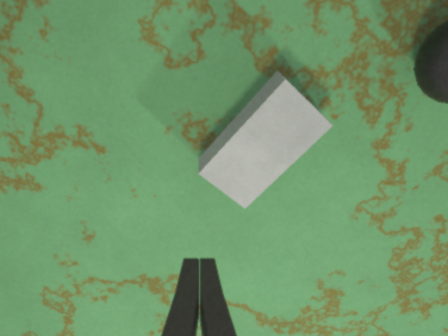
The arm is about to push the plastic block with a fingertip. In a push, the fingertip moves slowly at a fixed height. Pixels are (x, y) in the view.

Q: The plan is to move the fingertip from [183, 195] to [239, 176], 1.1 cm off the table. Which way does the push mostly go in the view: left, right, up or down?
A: right

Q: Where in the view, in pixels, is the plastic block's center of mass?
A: [260, 143]

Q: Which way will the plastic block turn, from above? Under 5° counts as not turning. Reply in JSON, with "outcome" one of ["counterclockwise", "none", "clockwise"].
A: {"outcome": "counterclockwise"}
